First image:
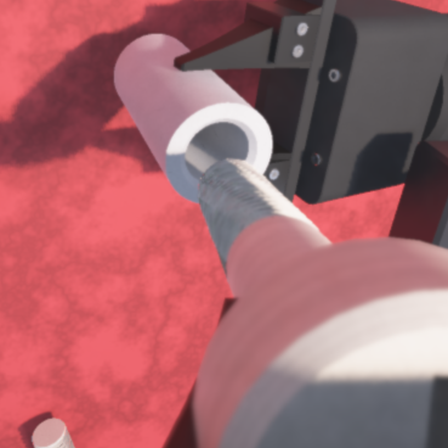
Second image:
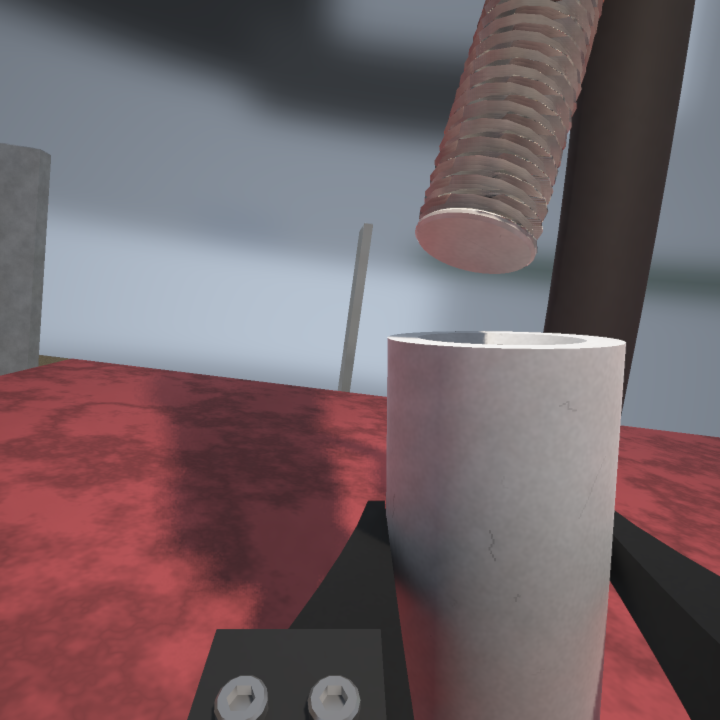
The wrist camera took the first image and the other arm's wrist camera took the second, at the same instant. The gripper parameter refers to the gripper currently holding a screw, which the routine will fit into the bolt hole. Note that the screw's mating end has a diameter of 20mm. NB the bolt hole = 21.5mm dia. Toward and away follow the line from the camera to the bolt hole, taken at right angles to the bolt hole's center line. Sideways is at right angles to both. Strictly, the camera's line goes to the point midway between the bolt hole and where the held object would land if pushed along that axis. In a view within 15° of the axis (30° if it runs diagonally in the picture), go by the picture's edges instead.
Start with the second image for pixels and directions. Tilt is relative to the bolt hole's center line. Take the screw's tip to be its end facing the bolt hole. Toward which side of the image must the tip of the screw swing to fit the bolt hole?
Right

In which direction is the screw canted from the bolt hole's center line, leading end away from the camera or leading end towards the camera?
towards

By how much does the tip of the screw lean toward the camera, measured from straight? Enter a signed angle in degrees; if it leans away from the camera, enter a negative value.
20°

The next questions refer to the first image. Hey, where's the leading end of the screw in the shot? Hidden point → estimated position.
(230,191)

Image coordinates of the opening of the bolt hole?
(219,155)

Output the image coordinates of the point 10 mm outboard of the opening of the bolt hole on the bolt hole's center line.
(232,171)

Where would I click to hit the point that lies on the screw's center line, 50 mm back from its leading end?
(266,246)

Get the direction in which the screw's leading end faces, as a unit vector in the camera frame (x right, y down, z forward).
[0.00, -0.13, 0.99]

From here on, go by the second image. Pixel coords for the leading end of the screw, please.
(472,248)

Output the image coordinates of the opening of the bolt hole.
(497,337)

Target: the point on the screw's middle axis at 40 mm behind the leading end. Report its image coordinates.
(531,40)

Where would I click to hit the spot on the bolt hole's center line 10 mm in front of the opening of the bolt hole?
(500,274)

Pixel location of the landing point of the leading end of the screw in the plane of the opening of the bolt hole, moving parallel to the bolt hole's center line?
(469,337)

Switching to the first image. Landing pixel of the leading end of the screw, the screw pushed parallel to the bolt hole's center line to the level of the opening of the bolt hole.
(213,168)

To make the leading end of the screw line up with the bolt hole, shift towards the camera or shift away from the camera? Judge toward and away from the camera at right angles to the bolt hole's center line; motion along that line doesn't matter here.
towards

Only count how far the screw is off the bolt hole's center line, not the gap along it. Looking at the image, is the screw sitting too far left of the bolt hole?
Yes

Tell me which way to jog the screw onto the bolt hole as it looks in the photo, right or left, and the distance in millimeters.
Right, 4 millimeters

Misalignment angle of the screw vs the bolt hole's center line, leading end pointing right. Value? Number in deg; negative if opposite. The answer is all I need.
1

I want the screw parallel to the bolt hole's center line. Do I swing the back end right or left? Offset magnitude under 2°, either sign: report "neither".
neither
